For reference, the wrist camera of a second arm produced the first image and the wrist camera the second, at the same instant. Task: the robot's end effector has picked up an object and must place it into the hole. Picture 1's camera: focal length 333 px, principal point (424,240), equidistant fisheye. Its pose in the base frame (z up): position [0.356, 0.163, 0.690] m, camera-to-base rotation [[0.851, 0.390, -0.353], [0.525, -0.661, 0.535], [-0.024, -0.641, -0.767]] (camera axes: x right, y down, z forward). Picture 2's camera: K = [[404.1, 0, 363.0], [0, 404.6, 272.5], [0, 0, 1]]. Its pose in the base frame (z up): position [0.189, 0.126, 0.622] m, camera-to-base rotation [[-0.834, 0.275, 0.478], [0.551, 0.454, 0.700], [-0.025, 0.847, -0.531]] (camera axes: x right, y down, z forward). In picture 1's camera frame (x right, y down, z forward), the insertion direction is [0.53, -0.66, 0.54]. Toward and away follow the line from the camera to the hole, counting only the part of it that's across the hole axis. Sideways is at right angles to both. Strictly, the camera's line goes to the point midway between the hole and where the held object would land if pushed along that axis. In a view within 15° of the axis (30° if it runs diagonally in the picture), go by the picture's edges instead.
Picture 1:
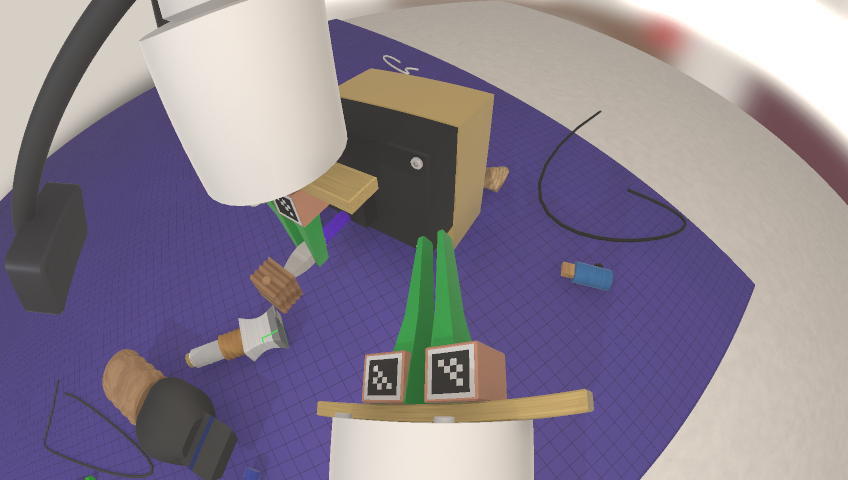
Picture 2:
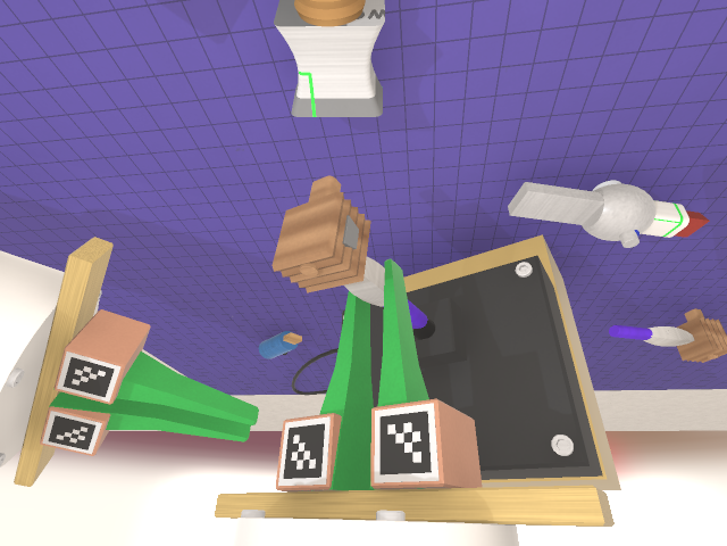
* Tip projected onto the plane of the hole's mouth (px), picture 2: (422,325)
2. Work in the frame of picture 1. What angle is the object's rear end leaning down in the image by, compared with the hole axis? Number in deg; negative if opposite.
0.0
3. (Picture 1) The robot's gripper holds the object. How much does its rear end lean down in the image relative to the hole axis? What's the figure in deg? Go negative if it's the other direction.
0.0
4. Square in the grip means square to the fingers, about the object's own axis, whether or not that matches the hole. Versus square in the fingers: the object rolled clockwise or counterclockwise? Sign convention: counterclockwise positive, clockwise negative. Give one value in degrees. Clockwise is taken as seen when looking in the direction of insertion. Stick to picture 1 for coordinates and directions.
-5.9
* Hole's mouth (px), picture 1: (349,208)
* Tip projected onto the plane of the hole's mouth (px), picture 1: (349,211)
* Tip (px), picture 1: (345,215)
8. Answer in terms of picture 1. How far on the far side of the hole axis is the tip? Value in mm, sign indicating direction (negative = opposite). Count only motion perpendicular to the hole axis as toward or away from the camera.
+1.3
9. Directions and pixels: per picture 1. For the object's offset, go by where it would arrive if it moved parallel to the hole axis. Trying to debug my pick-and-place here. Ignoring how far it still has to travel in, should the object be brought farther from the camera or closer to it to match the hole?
Closer
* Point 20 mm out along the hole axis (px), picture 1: (325,231)
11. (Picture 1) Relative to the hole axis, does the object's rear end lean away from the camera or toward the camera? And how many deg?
0.0°
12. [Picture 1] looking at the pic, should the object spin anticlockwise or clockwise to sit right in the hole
anticlockwise
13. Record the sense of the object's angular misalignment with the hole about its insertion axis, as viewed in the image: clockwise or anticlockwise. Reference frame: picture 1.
clockwise
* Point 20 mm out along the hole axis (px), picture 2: (396,308)
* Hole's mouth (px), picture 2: (423,329)
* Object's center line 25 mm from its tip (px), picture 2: (382,292)
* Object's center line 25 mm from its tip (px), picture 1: (316,244)
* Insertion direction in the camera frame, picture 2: [0.55, 0.45, 0.70]
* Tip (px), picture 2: (418,321)
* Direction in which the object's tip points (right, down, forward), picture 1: [0.53, -0.66, 0.54]
